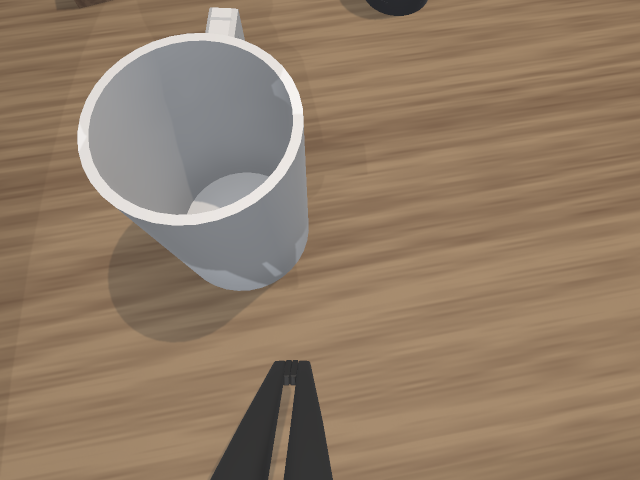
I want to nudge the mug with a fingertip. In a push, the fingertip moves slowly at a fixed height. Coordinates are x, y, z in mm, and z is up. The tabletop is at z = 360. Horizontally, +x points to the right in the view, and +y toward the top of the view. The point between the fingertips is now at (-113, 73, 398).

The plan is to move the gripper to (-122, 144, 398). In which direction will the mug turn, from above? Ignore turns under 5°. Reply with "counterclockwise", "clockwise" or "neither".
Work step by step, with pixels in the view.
The push goes from (292, 364) to (277, 209).
In the view, it goes mostly up.
The center of mass is at (229, 182). Projected to the push's height, it's at (232, 188).
The push's line passes right of the center of mass.
Pushing up, right of the center of mass, turns it counterclockwise.
Answer: counterclockwise
